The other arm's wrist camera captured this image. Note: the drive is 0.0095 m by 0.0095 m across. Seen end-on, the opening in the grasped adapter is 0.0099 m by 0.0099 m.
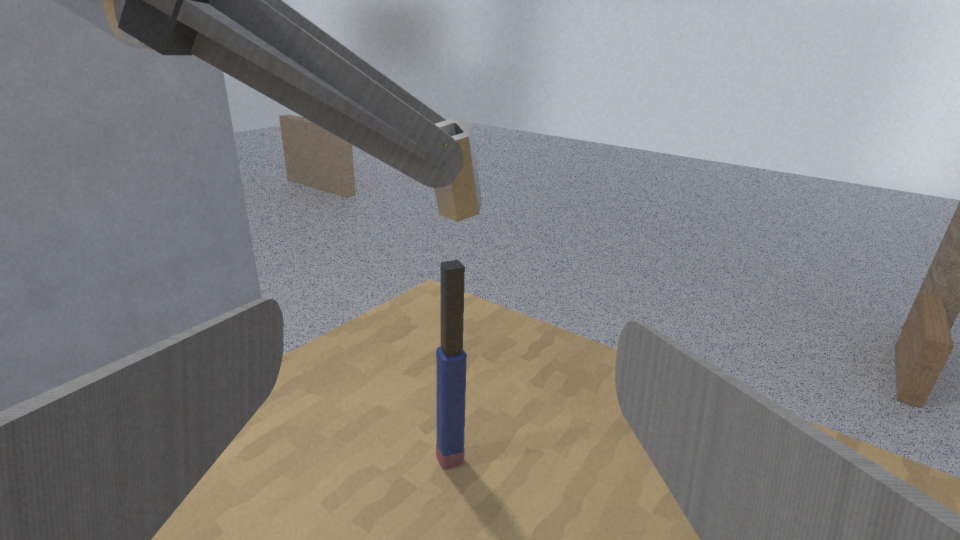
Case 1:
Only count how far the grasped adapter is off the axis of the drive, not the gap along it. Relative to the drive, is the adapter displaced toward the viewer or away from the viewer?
Toward the viewer

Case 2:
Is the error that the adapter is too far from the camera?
No

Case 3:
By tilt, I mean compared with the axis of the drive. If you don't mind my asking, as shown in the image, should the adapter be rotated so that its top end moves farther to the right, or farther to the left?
Its top end should move 8.6° farther to the right.

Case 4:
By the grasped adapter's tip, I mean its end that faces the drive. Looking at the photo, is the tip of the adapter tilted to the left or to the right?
To the right.

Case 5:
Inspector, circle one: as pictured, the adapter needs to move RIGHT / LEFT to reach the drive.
Left

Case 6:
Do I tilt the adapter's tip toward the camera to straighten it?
Yes.

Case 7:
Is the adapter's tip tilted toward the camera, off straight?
No.

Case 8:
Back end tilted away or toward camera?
toward
